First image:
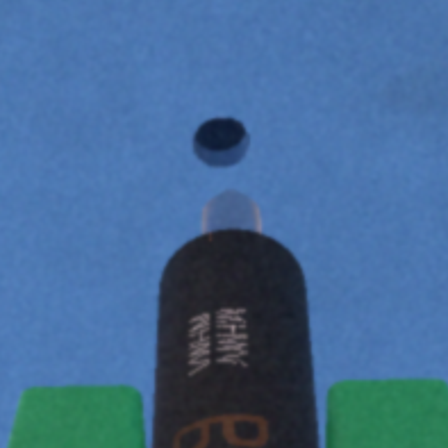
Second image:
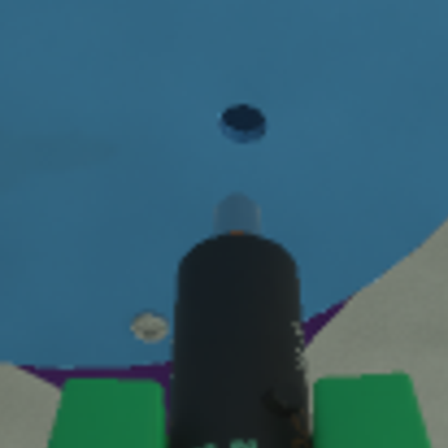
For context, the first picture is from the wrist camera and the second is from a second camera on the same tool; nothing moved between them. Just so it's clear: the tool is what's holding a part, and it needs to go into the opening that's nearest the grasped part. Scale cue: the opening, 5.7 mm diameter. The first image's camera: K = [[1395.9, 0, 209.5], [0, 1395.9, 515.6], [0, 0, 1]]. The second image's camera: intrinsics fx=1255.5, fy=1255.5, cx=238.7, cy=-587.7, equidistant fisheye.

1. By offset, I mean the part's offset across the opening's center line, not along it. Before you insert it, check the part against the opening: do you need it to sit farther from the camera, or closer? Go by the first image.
Farther
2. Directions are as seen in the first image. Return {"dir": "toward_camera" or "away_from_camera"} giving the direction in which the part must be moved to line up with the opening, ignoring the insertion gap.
{"dir": "away_from_camera"}
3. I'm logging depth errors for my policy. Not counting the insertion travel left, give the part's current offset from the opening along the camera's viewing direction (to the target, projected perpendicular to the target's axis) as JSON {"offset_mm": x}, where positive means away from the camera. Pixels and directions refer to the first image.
{"offset_mm": -2}
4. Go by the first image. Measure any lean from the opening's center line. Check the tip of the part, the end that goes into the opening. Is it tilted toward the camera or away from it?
Away from it
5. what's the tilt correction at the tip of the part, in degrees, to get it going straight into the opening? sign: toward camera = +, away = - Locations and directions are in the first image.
+3°
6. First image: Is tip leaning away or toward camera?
away
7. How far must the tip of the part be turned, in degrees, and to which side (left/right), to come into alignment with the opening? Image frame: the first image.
3 degrees, left
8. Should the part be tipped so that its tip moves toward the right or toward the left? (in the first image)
Its tip should move toward the left.
